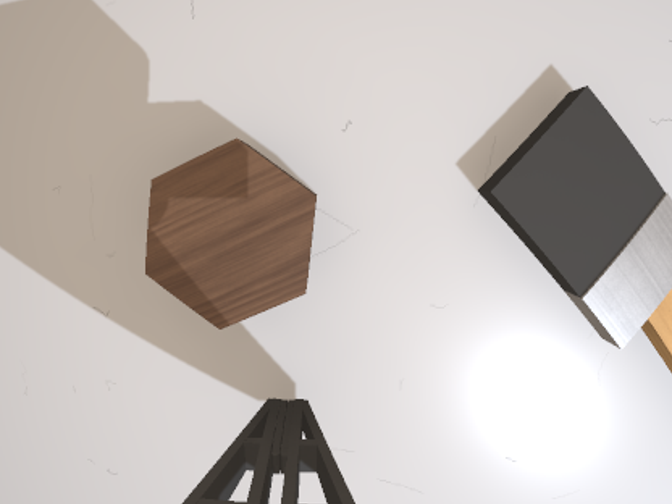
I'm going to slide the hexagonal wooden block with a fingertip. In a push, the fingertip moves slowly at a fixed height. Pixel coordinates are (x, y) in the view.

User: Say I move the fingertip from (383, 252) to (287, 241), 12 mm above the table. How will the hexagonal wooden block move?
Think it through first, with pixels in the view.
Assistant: In the view, it goes mostly left.
The center of mass is at (232, 232).
The push's line passes through the center of mass.
Pushing left, through the center of mass, slides it with almost no turn.
Answer: It slides along with almost no turn.
